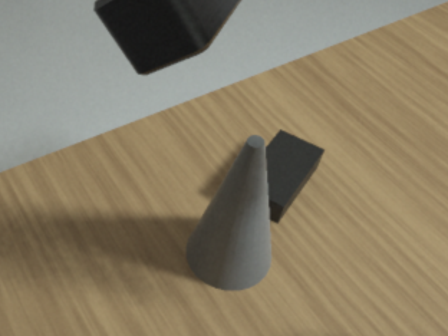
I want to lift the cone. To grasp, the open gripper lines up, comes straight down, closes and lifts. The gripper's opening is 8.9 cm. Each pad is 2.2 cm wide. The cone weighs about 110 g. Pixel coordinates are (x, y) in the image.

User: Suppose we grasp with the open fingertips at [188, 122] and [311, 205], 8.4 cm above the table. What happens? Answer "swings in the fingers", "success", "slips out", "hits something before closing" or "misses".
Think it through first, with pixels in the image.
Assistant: Way in: clear.
The fingers overlap it by 2.3 cm from their tips.
Width at the pads: 2.0 cm
Once gripped, the pads press on it about 15° from head-on.
Weight: about 110 g
Center of mass: [234, 226], 0.2 cm horizontally from the middle of where it's gripped
The pads can hold that.
Answer: success
